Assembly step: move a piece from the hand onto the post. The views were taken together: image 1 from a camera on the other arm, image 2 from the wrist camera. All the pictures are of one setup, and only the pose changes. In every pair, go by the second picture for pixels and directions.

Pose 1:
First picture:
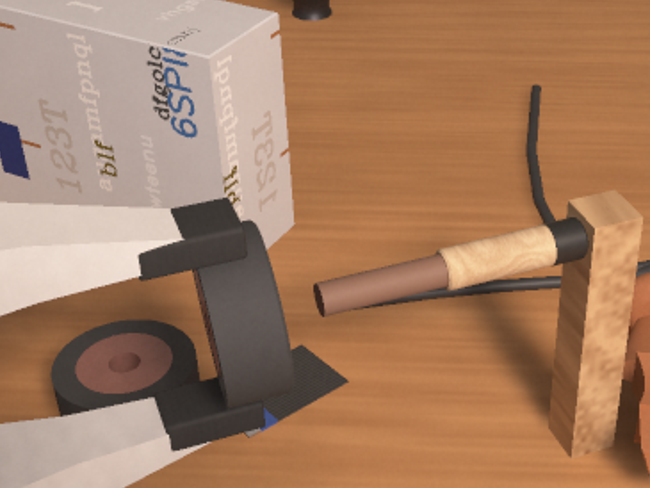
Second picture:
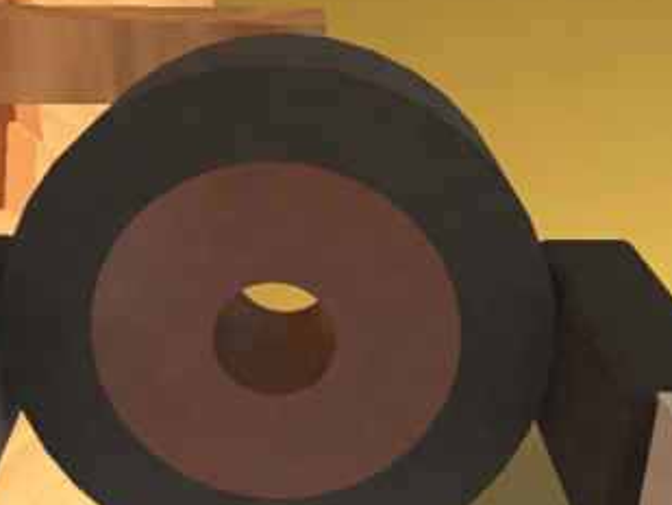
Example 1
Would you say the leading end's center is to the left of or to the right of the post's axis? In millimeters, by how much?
0 mm
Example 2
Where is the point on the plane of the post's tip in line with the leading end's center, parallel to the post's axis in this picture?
[284, 217]
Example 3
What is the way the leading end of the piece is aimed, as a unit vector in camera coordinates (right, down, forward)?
[0.05, -0.32, 0.95]

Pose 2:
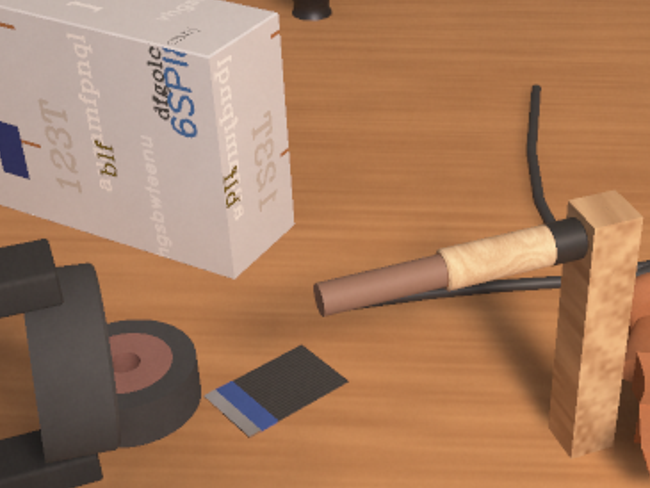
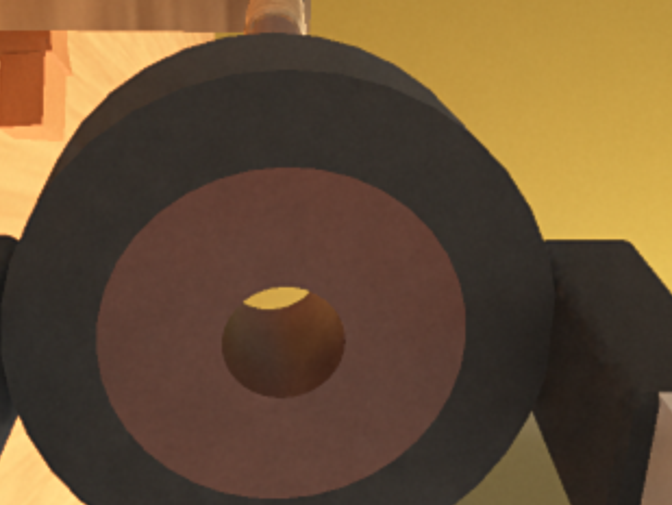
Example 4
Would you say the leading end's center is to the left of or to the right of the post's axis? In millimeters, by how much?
0 mm
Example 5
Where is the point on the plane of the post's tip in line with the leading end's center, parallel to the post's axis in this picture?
[274, 105]
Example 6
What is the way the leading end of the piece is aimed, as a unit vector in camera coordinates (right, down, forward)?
[-0.08, -0.34, 0.94]
